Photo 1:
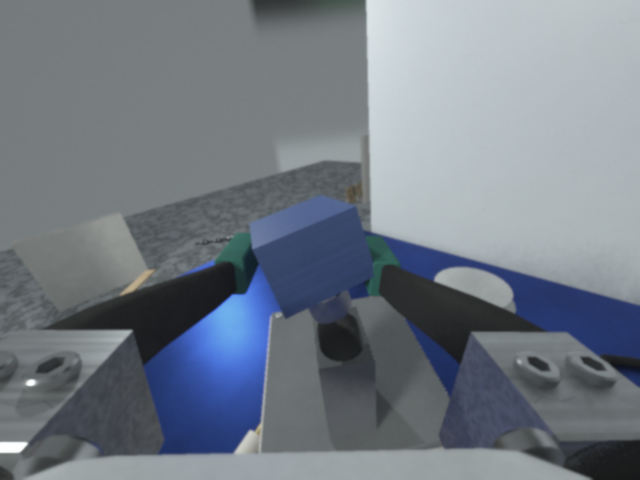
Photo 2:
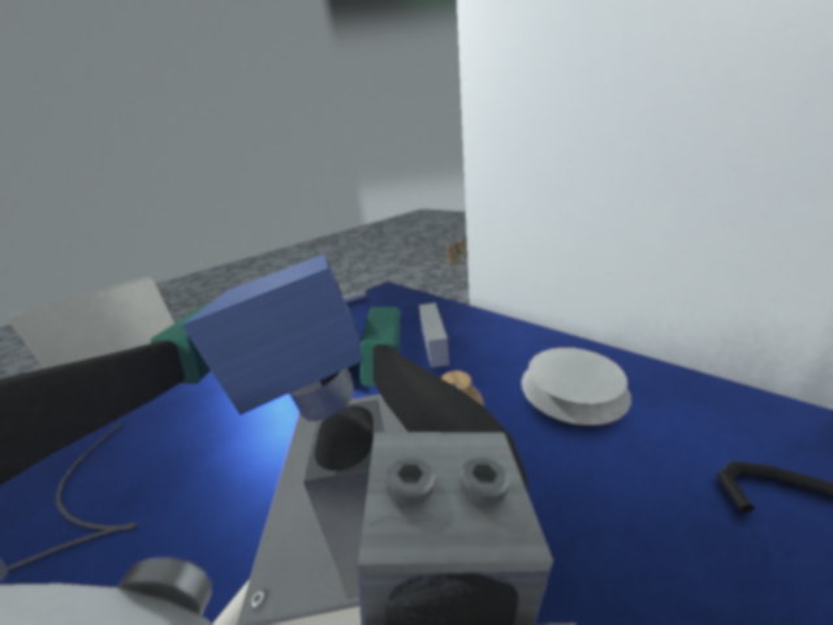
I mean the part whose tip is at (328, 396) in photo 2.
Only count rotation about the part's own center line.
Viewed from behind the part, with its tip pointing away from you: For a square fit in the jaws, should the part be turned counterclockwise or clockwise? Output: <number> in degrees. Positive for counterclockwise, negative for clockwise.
-15
